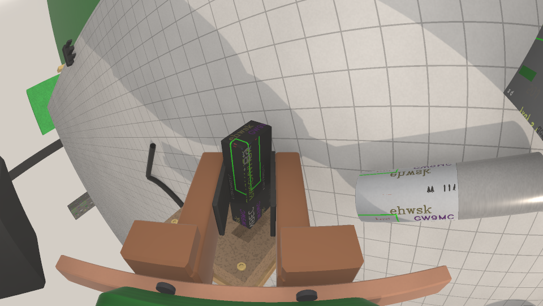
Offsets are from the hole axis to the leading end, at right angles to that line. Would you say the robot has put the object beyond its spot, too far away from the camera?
Yes
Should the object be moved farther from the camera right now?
No
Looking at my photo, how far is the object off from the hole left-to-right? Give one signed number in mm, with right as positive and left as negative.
+1.4 mm
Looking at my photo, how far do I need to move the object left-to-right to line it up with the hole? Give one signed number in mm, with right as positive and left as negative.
-1.4 mm
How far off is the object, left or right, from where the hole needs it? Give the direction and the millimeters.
1.4 mm right
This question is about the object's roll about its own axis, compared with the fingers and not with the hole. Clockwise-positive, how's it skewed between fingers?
+32°
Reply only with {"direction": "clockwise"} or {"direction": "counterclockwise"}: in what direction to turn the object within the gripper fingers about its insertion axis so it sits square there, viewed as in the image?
{"direction": "counterclockwise"}
